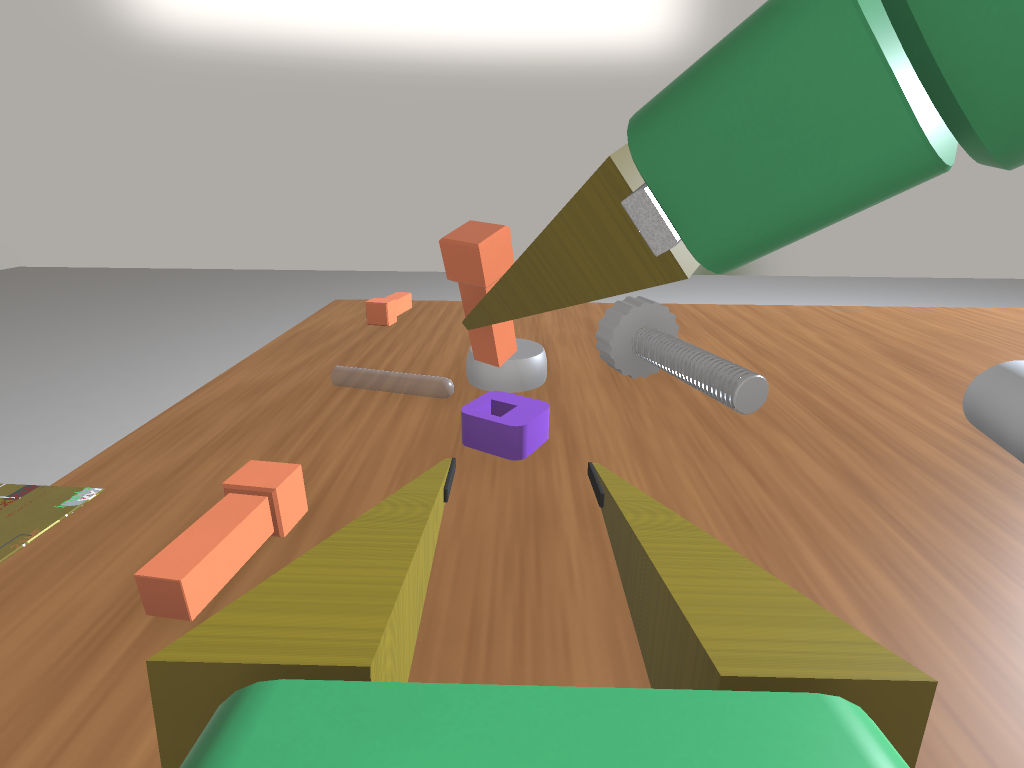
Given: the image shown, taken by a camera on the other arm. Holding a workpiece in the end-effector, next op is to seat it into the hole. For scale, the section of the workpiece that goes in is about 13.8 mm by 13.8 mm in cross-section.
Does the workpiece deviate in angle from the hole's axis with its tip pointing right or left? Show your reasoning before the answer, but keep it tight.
Tip at x=495, y=355
50 mm back along its center line: x=477, y=250
If it were straight, that would be at x=495, y=239
The difference has a component of 17.9 px left
At about 2.52 px/mm, that's 17.9 / 2.52 = 7.1 mm
Its upper end leans asin(7.1 / 50) = 8° that way, so its tip points right
Answer: Right
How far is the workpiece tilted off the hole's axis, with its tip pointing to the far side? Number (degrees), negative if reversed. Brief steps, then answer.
If it were straight, the workpiece would be seen about 72° from end-on
It's seen about 55° from end-on
Its upper end leans 72 - 55 = 17° to the near side, so its tip points to the far side
Answer: 17
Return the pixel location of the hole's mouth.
x=495, y=407
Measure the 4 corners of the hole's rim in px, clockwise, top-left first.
x=473, y=409, x=491, y=399, x=517, y=405, x=500, y=417
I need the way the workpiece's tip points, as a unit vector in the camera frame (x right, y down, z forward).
[0.13, 0.78, 0.62]
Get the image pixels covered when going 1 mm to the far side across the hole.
0.9
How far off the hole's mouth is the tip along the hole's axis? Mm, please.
24.9 mm
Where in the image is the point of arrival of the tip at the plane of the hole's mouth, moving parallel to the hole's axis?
x=496, y=406
